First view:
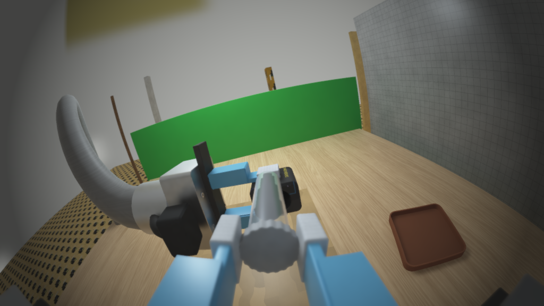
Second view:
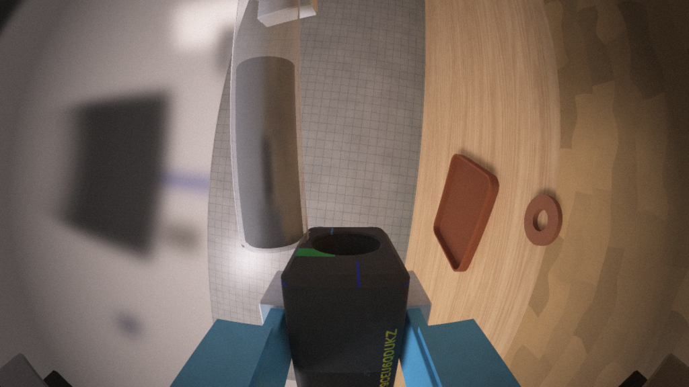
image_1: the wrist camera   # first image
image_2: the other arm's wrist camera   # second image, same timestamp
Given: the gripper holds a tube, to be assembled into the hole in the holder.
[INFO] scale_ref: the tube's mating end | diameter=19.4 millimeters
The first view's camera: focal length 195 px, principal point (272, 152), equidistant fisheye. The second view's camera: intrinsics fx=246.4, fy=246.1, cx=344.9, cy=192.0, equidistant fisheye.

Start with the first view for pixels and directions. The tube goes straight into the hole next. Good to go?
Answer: No. Swing the tube's rear end 3.2° away from the viewer, pivoting on its tip. Shift the tube 8 mm to the right and 19 mm away from the viewer. Then push it straight in.
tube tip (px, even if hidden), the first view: (267, 182)
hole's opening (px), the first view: (279, 201)
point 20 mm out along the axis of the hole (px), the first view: (280, 213)
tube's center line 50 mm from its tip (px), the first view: (268, 209)
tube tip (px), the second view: (274, 242)
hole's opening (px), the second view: (346, 241)
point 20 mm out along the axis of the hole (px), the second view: (346, 173)
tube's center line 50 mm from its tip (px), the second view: (265, 64)
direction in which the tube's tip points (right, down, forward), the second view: [0.05, 0.99, 0.11]
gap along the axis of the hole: 1 mm
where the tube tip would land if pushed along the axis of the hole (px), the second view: (275, 246)
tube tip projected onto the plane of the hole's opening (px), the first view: (268, 181)
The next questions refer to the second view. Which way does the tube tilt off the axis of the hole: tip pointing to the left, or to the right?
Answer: right
